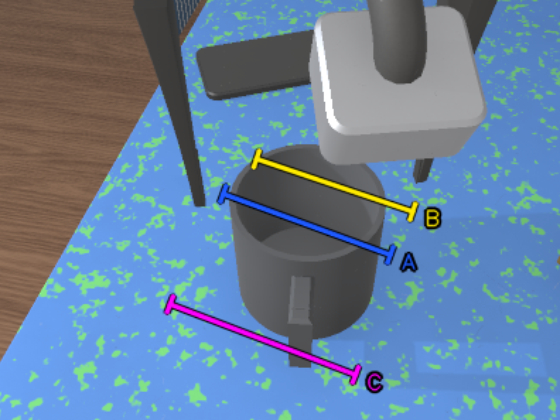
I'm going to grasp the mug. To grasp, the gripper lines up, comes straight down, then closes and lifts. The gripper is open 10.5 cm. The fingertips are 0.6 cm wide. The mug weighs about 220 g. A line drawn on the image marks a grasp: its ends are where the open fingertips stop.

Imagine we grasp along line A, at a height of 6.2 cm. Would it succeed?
Yes.
